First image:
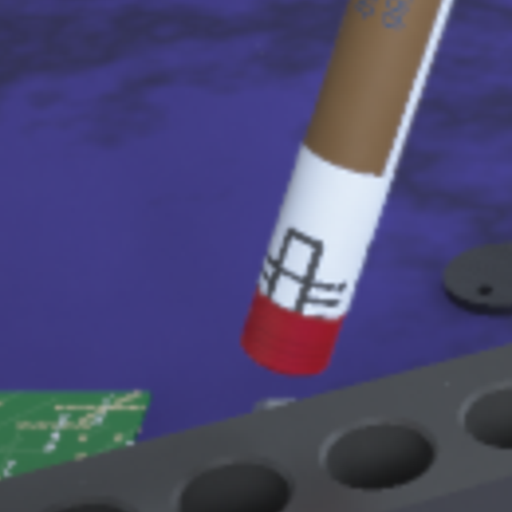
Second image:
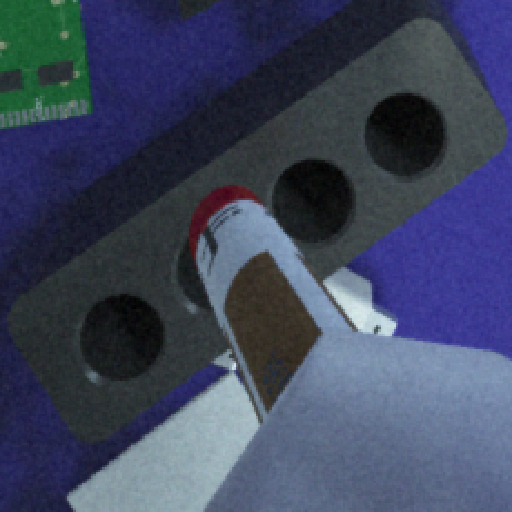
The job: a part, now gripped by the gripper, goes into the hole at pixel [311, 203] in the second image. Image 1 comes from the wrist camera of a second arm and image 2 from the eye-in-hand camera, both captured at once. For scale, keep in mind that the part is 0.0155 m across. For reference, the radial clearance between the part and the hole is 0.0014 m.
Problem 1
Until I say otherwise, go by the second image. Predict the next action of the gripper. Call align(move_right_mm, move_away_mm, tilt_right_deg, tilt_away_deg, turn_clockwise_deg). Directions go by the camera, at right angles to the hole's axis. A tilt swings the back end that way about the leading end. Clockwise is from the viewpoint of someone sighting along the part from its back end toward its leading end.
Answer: align(17.3, 1.9, -17, 17, 0)

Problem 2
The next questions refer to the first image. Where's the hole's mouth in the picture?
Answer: [378, 452]

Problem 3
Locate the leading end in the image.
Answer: [282, 356]

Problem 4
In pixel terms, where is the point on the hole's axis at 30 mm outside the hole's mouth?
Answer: [364, 303]

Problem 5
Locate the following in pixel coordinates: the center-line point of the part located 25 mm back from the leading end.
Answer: [326, 225]

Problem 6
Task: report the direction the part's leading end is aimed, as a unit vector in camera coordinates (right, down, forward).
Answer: [-0.33, 0.88, 0.33]

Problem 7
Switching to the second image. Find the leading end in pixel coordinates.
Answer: [226, 227]

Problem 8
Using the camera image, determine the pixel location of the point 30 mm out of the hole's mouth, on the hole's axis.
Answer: [306, 301]

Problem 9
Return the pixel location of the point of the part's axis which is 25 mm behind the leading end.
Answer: [253, 274]

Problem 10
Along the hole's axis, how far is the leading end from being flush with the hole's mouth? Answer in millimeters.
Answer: 15.0 mm

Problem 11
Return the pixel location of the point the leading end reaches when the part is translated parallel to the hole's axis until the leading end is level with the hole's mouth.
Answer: [236, 184]

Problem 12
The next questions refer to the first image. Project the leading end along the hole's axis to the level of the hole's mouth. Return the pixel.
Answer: [291, 427]

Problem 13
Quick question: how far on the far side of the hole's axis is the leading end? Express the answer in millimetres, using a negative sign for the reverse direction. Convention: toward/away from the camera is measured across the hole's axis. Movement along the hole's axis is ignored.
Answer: +9.9
